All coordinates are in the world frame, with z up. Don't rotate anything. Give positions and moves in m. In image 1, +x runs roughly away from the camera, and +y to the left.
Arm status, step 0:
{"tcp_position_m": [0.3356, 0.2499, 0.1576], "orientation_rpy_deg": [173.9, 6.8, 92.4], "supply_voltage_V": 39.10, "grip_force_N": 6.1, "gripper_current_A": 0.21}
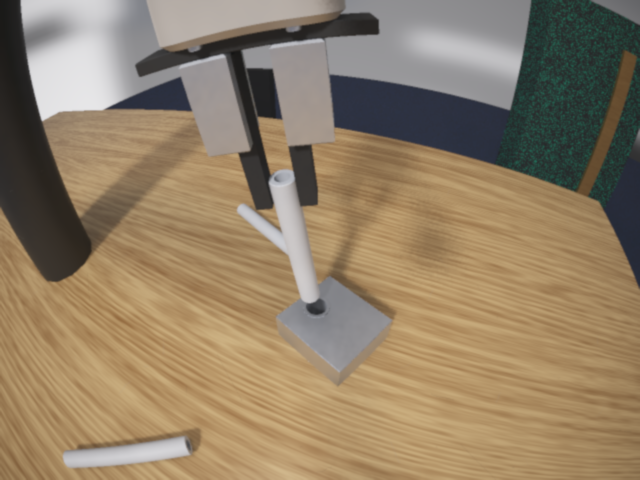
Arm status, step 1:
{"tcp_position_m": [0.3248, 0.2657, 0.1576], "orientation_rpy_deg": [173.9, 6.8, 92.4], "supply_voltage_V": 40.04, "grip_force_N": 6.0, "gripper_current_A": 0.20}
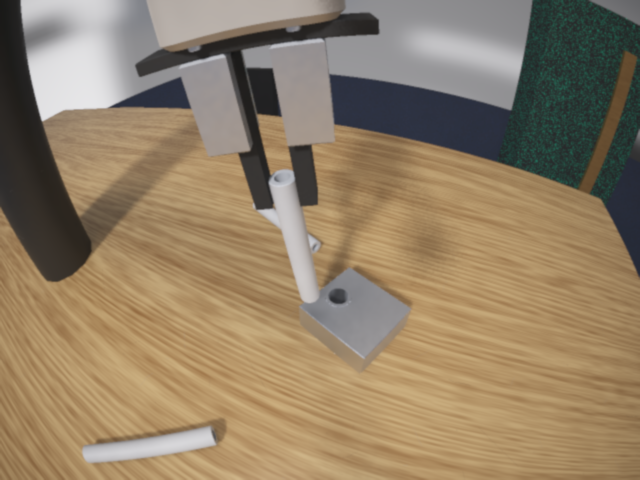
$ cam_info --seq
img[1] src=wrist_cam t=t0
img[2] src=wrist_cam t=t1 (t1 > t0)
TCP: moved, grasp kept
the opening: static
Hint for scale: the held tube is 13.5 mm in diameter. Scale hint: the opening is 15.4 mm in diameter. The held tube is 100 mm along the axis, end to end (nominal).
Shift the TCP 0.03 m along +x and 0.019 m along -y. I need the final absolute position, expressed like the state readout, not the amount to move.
[0.3548, 0.2467, 0.1576]
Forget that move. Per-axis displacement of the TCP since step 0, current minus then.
[-0.0108, 0.0158, 0.0000]
